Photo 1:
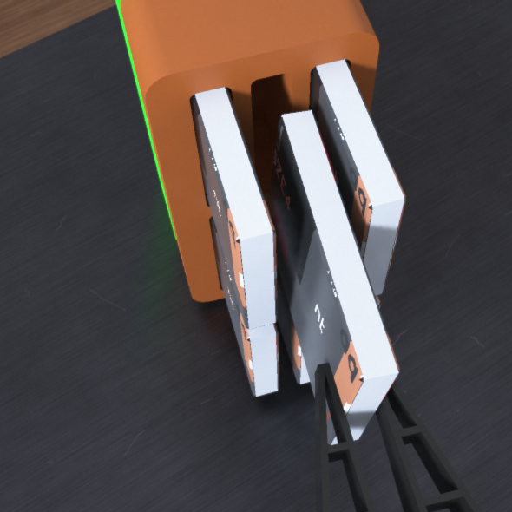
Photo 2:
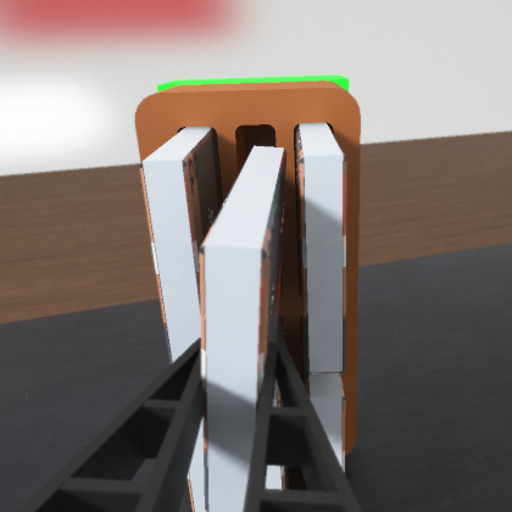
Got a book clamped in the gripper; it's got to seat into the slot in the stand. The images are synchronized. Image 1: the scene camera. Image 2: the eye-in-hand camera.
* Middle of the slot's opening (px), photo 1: (272, 139)
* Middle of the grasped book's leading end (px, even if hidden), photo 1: (287, 170)
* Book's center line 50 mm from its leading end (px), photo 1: (328, 305)
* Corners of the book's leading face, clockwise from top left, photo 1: (281, 115), (311, 111), (292, 216), (266, 220)
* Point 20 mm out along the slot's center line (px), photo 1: (290, 188)
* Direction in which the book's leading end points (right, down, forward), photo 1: [-0.24, -0.86, 0.45]
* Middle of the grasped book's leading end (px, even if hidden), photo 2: (265, 240)
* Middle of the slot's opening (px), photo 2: (260, 219)
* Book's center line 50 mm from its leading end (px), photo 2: (250, 312)
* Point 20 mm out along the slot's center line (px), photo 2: (257, 238)
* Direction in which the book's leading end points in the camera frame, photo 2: [0.01, -0.43, 0.90]
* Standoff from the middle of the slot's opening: 10.5 mm
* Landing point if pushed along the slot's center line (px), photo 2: (266, 230)
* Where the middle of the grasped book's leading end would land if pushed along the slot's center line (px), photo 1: (278, 146)
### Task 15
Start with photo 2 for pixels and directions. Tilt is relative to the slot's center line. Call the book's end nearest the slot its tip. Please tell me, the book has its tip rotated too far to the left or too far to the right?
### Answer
Too far to the right.
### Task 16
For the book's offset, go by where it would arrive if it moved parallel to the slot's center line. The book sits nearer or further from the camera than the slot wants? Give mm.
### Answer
Further, 3.7 mm.
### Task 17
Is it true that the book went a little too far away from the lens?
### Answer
Yes
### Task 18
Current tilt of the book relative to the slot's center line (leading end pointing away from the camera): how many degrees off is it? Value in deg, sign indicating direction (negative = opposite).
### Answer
-1
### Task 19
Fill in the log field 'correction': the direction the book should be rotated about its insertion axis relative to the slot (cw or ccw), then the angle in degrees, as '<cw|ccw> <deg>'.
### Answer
ccw 5
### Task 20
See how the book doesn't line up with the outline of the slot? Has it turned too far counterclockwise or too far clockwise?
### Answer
clockwise
